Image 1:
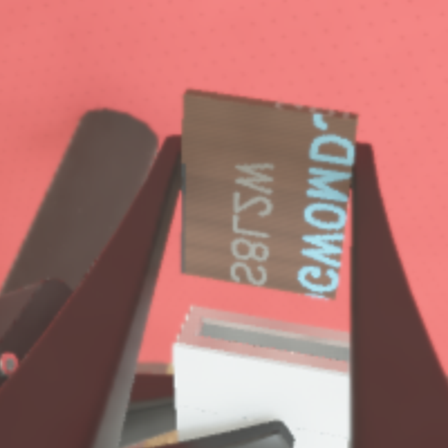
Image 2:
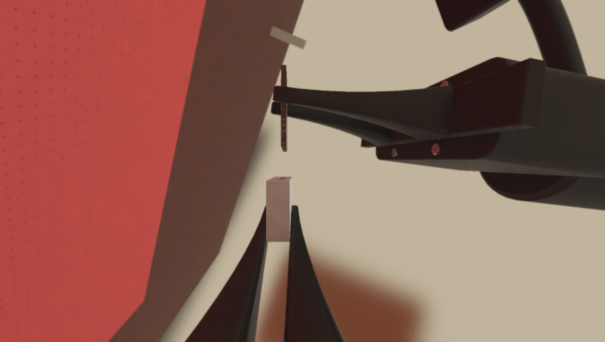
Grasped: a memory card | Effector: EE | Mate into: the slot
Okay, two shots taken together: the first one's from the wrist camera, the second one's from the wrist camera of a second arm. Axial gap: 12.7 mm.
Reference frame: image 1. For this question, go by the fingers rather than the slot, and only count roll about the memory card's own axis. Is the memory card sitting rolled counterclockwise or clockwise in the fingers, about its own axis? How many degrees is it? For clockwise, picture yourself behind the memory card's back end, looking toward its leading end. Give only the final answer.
6.2 degrees clockwise
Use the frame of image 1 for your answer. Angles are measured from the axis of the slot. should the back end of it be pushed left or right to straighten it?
left
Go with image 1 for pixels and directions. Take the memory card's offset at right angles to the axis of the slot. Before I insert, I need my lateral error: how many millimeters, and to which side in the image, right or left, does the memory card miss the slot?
2.6 mm, left
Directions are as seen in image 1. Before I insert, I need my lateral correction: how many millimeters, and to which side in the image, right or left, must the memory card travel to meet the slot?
2.6 mm, right
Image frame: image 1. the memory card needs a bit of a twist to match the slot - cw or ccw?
cw
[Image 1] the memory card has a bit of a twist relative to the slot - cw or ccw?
ccw
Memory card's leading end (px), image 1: (258, 283)
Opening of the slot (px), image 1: (274, 339)
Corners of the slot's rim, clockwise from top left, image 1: (203, 320), (351, 345), (349, 359), (198, 332)
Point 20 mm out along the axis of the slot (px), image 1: (276, 241)
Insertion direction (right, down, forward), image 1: [-0.04, 0.90, 0.44]
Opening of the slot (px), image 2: (281, 178)
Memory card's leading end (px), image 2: (284, 149)
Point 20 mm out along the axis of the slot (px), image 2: (281, 133)
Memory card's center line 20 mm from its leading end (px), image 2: (284, 103)
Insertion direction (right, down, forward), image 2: [0.00, 1.00, 0.02]
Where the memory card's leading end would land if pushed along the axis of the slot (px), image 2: (284, 178)
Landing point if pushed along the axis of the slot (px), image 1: (258, 344)
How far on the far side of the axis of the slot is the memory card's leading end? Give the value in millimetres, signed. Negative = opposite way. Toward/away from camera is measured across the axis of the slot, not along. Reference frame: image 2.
-2.4
